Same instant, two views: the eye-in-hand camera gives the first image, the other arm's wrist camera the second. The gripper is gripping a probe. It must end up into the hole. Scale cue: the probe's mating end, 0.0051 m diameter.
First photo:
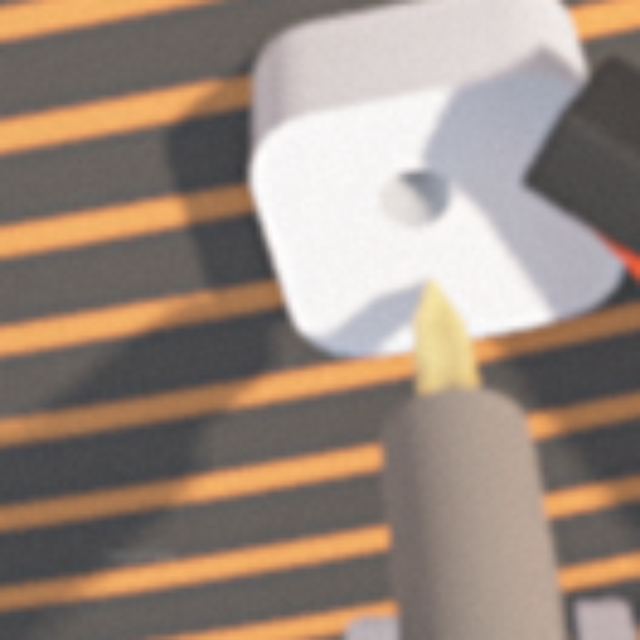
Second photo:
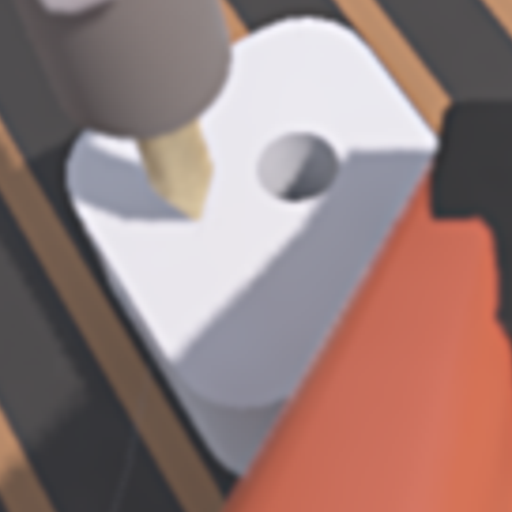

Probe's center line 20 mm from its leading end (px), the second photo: [151, 87]
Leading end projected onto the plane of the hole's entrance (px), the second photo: [198, 218]
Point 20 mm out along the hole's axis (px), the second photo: [265, 30]
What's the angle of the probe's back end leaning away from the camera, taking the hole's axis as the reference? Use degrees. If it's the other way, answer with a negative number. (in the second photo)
0
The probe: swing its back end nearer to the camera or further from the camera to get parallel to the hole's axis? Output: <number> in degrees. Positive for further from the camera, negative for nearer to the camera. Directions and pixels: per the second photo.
0
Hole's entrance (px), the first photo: [415, 199]
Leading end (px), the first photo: [432, 279]
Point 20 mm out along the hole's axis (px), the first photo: [431, 336]
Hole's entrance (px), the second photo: [297, 166]
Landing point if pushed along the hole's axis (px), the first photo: [432, 278]
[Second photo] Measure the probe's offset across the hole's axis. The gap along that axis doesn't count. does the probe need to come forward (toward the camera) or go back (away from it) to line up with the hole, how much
back, 2.1 mm
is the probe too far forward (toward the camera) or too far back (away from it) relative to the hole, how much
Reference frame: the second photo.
too far forward, 2.1 mm
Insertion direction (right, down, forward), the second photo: [0.00, 0.54, 0.84]
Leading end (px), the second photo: [197, 217]
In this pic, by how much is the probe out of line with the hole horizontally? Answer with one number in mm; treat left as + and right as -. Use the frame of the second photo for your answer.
+8.9 mm
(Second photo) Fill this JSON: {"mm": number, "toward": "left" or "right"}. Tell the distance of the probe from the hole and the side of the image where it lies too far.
{"mm": 8.9, "toward": "left"}
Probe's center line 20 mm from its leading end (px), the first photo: [452, 419]
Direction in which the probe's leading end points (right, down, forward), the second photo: [0.00, 0.54, 0.84]
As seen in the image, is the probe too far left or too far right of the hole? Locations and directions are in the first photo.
Too far right
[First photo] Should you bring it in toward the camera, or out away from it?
In toward the camera
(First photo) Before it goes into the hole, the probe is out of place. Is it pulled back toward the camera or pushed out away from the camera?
Pushed out
